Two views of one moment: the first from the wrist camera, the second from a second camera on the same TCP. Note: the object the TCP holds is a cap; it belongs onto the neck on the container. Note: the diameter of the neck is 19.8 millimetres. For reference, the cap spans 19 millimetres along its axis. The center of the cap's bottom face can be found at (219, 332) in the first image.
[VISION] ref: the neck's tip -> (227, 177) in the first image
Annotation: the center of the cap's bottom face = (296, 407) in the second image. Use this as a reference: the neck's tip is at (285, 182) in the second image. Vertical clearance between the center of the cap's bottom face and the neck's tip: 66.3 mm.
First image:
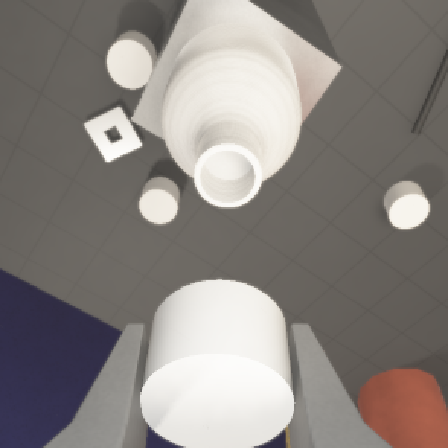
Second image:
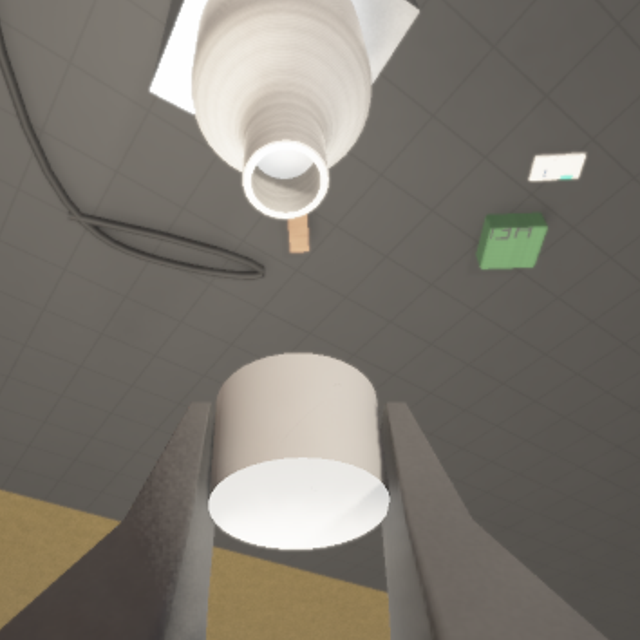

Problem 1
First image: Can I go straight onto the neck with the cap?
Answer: Yes. It's lined up and straight, so slide it straight on.
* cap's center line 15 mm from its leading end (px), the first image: (217, 390)
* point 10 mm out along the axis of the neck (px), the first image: (226, 194)
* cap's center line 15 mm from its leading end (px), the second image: (298, 485)
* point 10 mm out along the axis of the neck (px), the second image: (287, 207)
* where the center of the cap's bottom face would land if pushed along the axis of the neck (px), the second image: (285, 182)
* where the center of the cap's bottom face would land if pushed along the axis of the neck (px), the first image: (227, 177)
